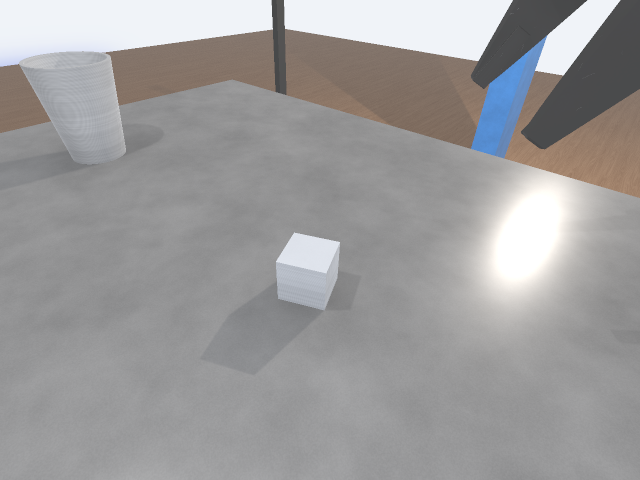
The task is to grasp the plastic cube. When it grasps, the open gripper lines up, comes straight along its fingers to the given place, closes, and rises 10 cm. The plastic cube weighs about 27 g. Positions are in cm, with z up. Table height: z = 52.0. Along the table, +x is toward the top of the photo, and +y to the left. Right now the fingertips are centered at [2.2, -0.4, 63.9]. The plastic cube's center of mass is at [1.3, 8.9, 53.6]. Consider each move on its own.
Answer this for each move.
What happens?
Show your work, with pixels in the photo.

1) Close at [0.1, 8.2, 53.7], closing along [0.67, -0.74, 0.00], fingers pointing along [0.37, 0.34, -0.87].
Open fingertips: [266, 316] and [364, 256]
Their height above the table: 1.7 cm
Way in: clear.
The fingers overlap it by 1.6 cm from their tips.
They meet a corner or a slope.
That's too steep for friction to hold.
Answer: It slips out as the fingers close.

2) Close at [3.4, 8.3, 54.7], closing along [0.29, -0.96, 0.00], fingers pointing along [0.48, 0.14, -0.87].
Open fingertips: [259, 247] and [375, 229]
Their height above the table: 2.7 cm
Way in: clear.
The fingers overlap it by 0.8 cm from their tips.
They meet a corner or a slope.
That's too steep for friction to hold.
Answer: It slips out as the fingers close.

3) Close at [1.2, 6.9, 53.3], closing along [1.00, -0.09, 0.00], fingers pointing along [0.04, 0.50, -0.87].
Open fingertips: [337, 323] and [343, 237]
Their height above the table: 1.3 cm
Way in: clear.
The fingers overlap it by 0.4 cm from their tips.
They only catch its edge, so the first finger pushes it aside.
Answer: A finger catches its edge, and pushes it aside.

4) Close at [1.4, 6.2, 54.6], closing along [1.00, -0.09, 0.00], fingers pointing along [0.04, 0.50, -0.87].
Open fingertips: [351, 306] and [353, 223]
Their height above the table: 2.6 cm
Way in: clear.
Between the pads: nothing. They close 0.6 cm to the side of it.
Answer: The fingers miss it, and close on air.

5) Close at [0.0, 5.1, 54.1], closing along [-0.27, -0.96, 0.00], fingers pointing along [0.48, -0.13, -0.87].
Open fingertips: [307, 267] and [438, 294]
Their height above the table: 2.1 cm
Way in: a finger hits the plastic cube at [299, 265].
Answer: A finger hits the plastic cube on the way in.

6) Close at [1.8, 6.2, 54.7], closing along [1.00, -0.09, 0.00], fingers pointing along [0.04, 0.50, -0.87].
Open fingertips: [350, 299] and [353, 218]
Their height above the table: 2.7 cm
Way in: clear.
Between the pads: nothing. They close 0.9 cm short of it.
Answer: The fingers miss it, and close on air.

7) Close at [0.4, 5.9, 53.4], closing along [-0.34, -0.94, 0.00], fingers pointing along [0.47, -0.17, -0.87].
Open fingertips: [298, 267] and [422, 300]
Their height above the table: 1.4 cm
Way in: a finger hits the plastic cube at [286, 260].
Answer: A finger hits the plastic cube on the way in.
